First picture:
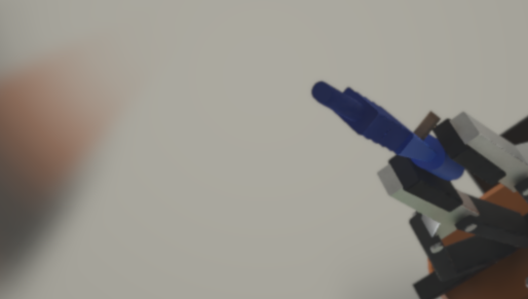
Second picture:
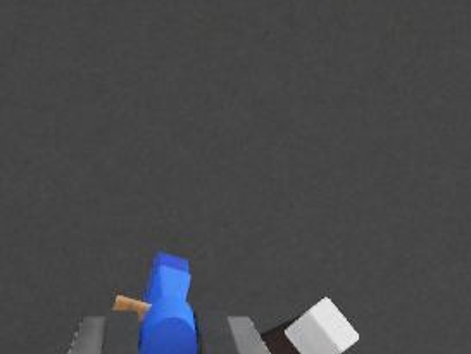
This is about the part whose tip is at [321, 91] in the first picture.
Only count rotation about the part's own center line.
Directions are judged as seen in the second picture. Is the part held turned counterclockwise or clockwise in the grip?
clockwise
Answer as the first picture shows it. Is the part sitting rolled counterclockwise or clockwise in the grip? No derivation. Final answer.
counterclockwise
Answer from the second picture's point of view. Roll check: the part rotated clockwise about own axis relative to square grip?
yes
